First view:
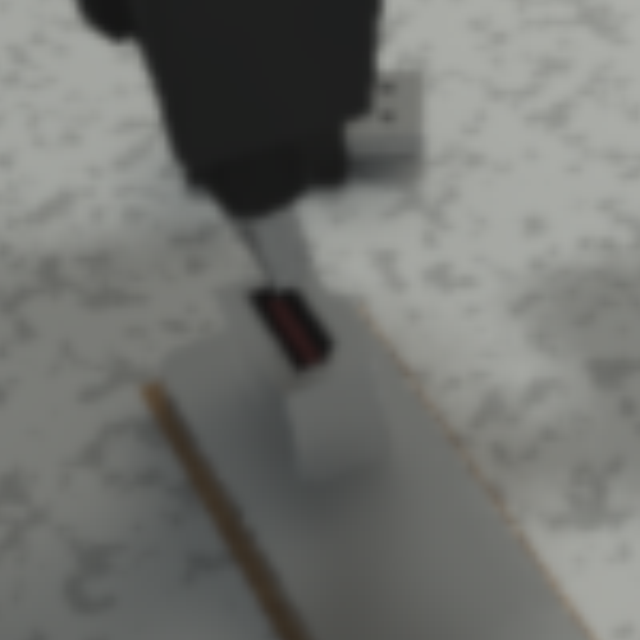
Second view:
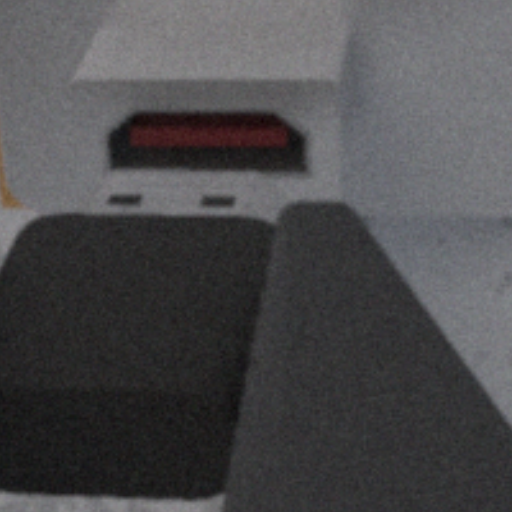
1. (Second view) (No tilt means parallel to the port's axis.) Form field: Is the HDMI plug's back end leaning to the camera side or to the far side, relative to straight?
The back end leans 5.1° to the far side.
